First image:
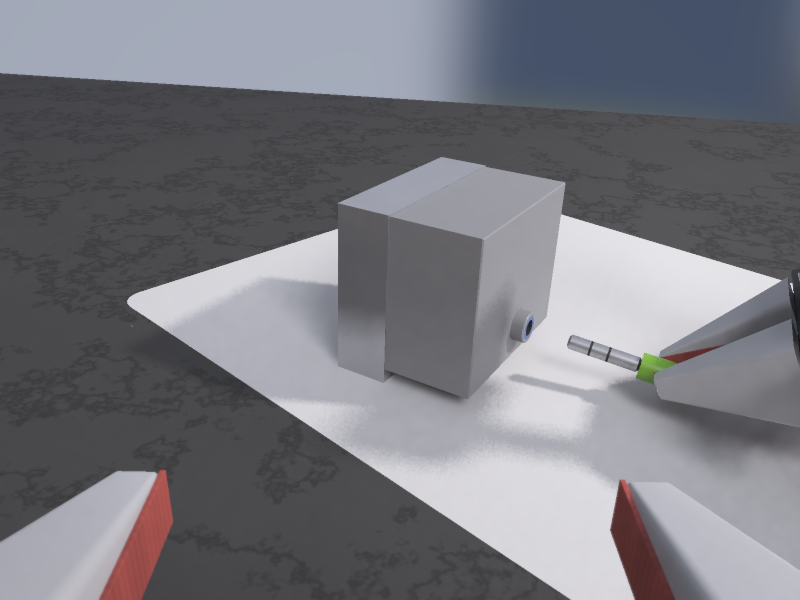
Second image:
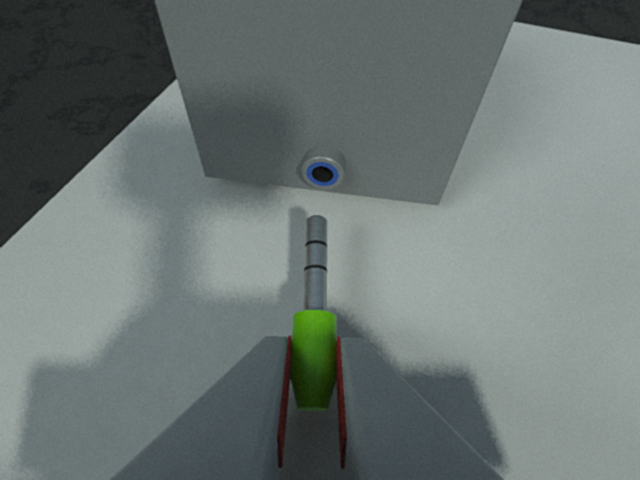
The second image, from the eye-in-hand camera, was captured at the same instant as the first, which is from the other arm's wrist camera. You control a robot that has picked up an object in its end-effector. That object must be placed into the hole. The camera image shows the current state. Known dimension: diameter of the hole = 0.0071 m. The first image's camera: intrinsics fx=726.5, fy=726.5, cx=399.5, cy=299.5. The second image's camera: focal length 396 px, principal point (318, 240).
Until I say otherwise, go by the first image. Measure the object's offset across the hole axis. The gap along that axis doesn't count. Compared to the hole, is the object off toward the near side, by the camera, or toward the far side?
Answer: Toward the far side, 1 mm.

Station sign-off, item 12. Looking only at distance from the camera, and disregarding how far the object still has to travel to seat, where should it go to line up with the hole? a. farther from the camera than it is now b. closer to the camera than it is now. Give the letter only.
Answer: b

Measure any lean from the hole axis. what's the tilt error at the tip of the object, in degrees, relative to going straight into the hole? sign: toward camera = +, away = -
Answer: +10°

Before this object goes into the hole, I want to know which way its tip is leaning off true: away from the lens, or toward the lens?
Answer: Toward the lens

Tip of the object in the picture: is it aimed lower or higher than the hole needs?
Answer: higher

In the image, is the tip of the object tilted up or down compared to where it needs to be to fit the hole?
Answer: up
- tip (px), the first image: (568, 340)
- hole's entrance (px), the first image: (529, 327)
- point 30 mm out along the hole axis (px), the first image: (597, 348)
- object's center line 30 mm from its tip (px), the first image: (640, 365)
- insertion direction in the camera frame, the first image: [-0.85, -0.26, 0.45]
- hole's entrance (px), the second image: (322, 174)
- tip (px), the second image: (316, 218)
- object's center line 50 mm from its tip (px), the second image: (312, 399)
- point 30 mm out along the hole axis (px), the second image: (307, 250)
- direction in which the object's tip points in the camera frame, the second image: [0.02, -0.87, 0.49]
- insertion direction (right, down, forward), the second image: [0.14, -0.80, 0.59]
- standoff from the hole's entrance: 18 mm
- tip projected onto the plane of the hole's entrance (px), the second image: (324, 177)
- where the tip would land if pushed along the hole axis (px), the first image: (529, 329)
